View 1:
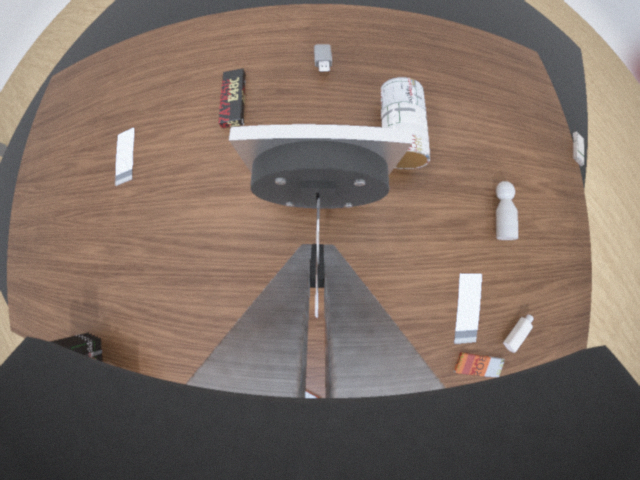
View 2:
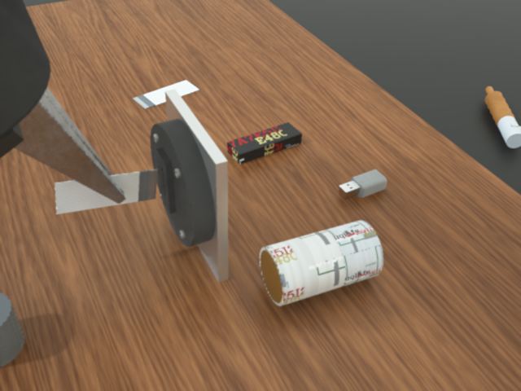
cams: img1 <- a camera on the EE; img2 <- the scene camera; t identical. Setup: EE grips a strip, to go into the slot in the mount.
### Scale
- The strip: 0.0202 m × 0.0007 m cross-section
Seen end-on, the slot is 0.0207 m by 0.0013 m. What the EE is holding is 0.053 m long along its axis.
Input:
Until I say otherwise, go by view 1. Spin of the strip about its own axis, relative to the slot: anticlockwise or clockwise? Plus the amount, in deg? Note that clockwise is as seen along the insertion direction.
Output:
clockwise, 2 deg
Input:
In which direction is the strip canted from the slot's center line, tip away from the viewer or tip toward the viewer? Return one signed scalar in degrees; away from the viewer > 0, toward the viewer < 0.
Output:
+8
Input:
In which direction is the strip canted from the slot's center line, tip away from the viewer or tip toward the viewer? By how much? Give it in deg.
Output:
away, 8 deg
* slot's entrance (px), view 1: (317, 198)
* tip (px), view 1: (317, 206)
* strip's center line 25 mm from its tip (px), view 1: (317, 256)
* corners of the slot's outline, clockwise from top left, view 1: (316, 192), (319, 192), (319, 203), (316, 203)
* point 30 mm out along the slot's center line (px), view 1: (316, 259)
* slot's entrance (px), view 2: (163, 182)
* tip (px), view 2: (156, 184)
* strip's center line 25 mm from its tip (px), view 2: (110, 190)
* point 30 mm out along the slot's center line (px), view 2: (109, 196)
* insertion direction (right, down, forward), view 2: [0.90, -0.26, 0.35]
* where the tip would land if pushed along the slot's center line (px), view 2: (163, 182)
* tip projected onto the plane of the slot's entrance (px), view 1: (318, 198)
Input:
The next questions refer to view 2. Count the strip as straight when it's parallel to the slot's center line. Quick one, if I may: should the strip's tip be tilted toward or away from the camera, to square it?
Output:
Toward
